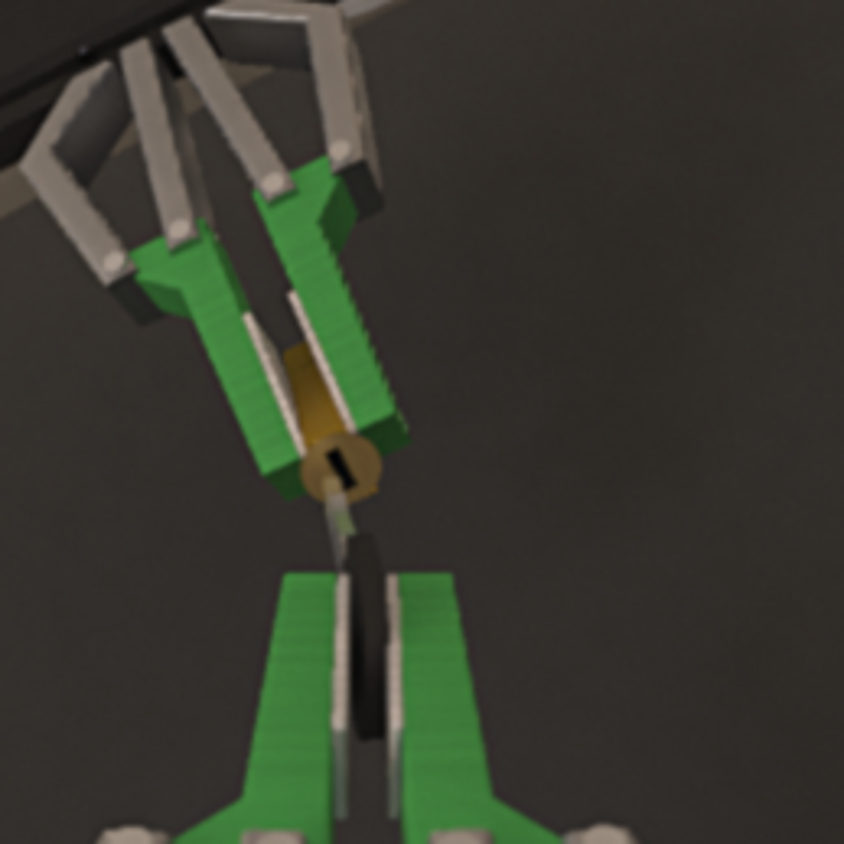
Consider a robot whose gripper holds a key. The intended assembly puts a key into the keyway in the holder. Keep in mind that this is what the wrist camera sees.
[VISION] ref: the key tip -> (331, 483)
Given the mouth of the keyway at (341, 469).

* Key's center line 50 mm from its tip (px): (368, 653)
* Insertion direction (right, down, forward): [-0.12, -0.33, 0.94]
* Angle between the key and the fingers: 7.4 degrees
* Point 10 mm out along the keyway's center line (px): (348, 495)
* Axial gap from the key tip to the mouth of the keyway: 6.4 mm
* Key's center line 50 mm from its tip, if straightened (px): (376, 649)
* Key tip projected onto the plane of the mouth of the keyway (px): (327, 467)

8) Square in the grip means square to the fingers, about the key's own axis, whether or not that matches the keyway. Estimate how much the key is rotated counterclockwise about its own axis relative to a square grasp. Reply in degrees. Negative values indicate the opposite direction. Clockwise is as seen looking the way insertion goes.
-1.6

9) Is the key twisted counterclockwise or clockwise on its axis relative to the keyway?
Clockwise

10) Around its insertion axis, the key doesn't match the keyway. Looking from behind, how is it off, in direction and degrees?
Clockwise by 25.5°

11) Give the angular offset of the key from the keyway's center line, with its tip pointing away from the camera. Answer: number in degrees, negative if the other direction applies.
-0.4

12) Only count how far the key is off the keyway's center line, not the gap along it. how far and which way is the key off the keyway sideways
2.3 mm left

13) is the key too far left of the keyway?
yes

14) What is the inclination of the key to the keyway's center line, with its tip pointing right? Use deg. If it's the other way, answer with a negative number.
+1.4
